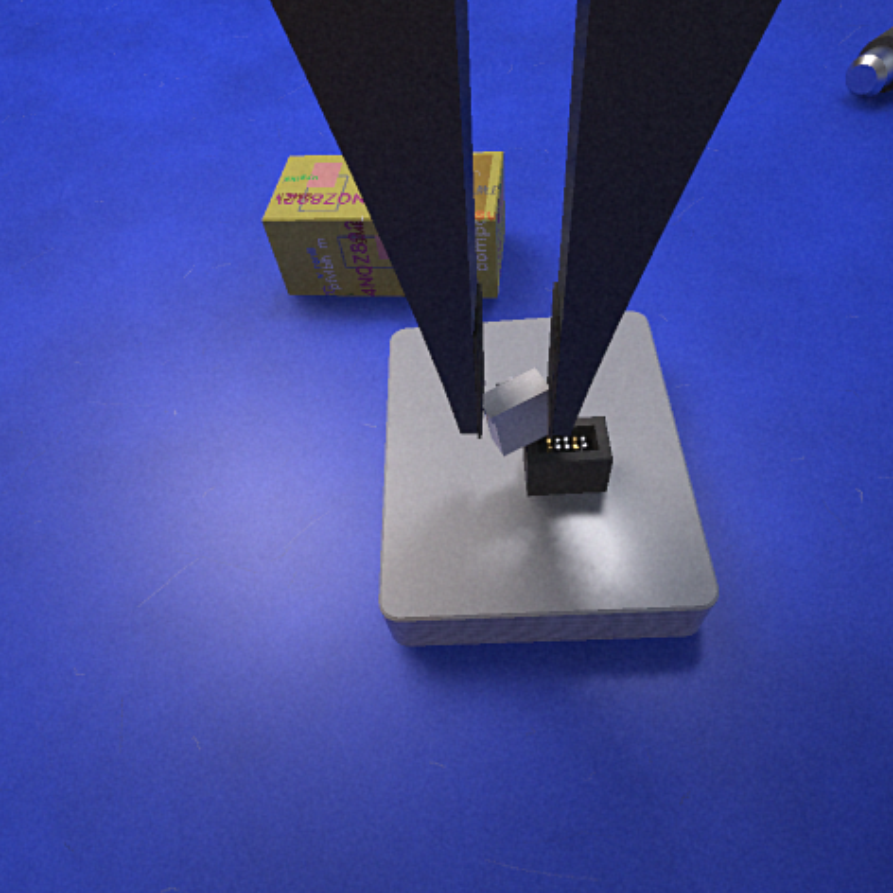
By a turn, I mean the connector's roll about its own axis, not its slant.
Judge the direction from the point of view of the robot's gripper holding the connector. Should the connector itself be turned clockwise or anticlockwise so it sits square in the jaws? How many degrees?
Clockwise, 28°
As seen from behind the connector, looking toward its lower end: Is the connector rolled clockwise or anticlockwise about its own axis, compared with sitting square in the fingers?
Anticlockwise
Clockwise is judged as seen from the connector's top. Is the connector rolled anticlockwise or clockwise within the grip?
Anticlockwise
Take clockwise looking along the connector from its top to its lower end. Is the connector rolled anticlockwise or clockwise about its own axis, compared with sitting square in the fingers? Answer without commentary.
Anticlockwise
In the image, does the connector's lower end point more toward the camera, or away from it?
Away
